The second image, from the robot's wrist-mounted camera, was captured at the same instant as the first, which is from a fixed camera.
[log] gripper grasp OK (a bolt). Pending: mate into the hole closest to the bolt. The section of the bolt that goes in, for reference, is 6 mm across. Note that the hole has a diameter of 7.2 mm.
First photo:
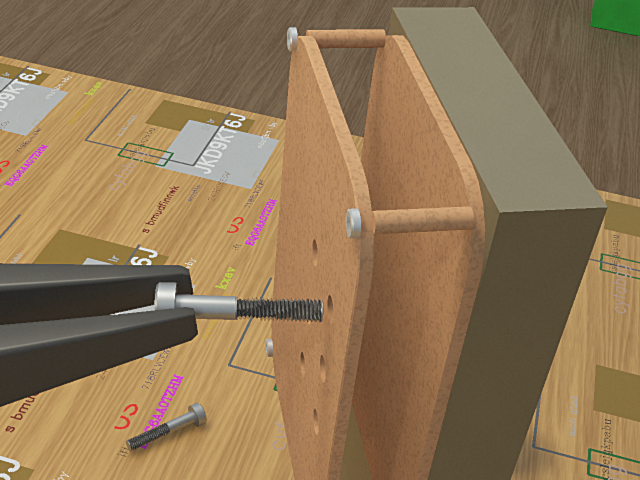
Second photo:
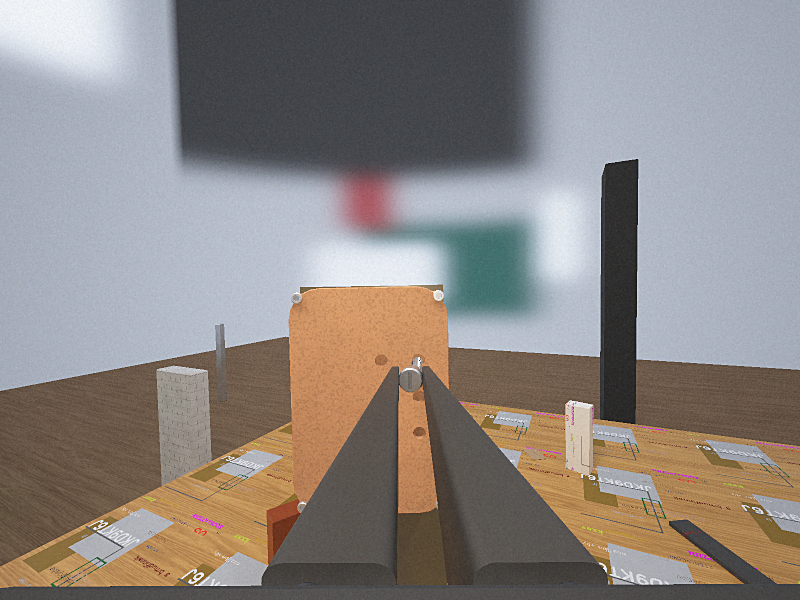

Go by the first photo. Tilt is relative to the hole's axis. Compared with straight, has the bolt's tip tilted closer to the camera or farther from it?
Closer to the camera.
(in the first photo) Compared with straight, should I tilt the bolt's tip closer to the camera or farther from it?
Farther from the camera.
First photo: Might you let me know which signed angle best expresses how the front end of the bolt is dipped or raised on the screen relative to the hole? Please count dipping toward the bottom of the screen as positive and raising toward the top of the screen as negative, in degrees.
+6°
